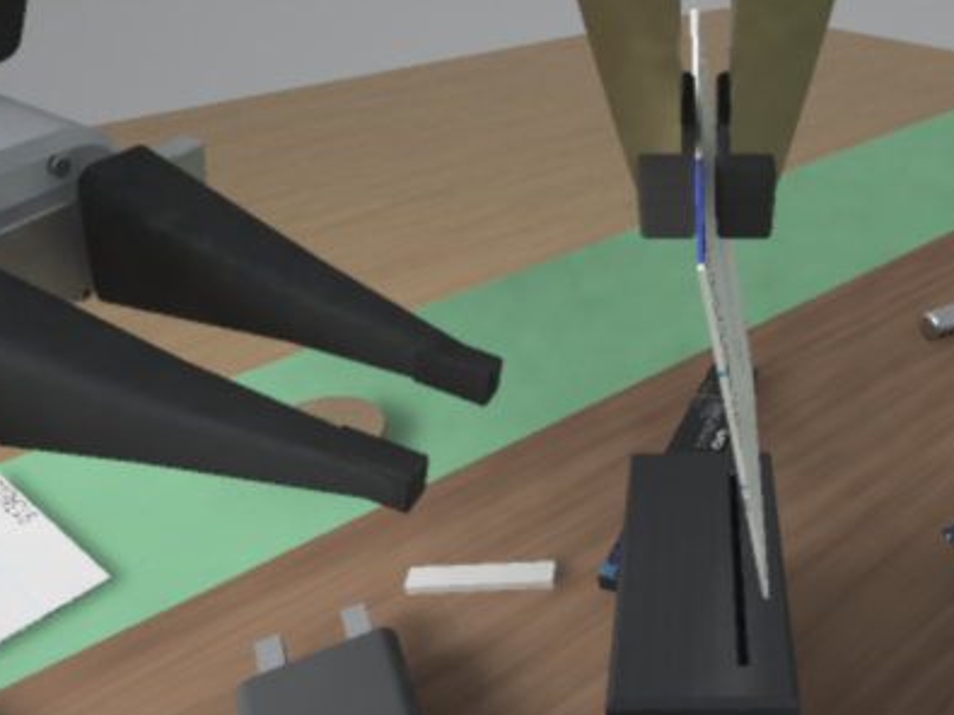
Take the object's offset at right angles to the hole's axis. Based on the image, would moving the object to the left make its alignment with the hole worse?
No
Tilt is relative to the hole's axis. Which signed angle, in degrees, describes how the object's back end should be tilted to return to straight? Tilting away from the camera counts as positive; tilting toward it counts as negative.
+18°
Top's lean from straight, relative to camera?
18° toward the camera.
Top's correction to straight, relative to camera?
18° away from the camera.
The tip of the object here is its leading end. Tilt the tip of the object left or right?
Left
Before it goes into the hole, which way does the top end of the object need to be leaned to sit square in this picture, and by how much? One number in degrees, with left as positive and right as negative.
-7°
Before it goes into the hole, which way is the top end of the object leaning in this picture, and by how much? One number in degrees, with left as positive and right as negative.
7°
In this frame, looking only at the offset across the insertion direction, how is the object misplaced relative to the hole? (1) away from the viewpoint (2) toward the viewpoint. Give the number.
1
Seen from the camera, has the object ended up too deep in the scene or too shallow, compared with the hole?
Too deep
